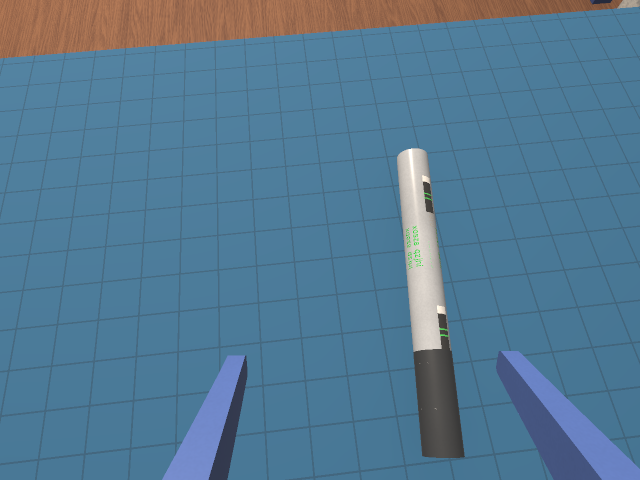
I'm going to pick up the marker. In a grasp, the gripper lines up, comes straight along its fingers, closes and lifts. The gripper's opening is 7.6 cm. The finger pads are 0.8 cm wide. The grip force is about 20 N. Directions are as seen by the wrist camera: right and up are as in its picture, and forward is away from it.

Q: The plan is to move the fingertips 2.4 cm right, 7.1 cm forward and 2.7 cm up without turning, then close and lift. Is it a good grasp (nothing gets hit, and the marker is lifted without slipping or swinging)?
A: Yes

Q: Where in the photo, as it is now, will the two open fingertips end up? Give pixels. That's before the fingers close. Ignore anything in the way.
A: (324, 261) and (484, 258)

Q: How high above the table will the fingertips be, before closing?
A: 0.8 cm
